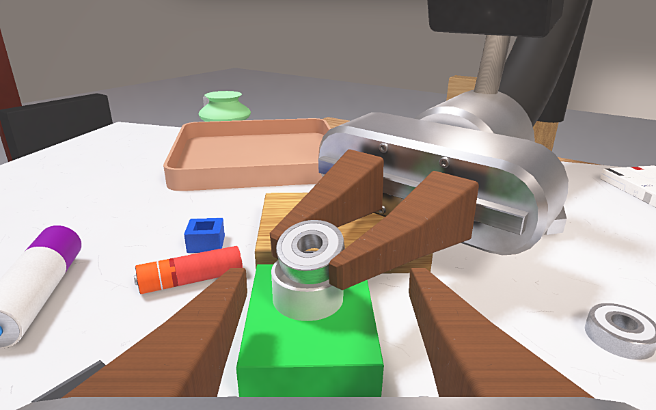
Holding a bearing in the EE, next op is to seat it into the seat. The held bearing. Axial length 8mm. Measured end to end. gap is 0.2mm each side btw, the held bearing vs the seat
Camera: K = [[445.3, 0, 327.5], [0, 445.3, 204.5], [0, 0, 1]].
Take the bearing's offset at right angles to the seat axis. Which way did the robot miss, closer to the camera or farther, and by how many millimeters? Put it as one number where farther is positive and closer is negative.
-1.6 mm

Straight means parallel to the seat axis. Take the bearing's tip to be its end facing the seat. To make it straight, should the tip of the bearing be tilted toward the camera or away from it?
The tip should be tilted 16.8° toward the camera.

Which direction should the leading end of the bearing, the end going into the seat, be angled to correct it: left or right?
left

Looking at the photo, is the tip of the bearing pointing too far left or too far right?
It's pointing too far right.

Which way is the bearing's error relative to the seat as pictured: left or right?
Right

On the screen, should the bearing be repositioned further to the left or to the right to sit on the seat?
It should be repositioned further to the left.
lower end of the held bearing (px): [312, 257]
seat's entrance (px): [307, 268]
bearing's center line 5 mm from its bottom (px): [311, 249]
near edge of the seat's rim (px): [307, 288]
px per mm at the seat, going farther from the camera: 1.4
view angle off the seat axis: 56.5°
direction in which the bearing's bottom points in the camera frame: [0.12, 0.73, 0.67]
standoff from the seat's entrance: 6.4 mm
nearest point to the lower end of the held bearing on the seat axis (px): [307, 255]
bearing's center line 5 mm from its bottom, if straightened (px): [312, 246]
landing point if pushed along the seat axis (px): [312, 271]
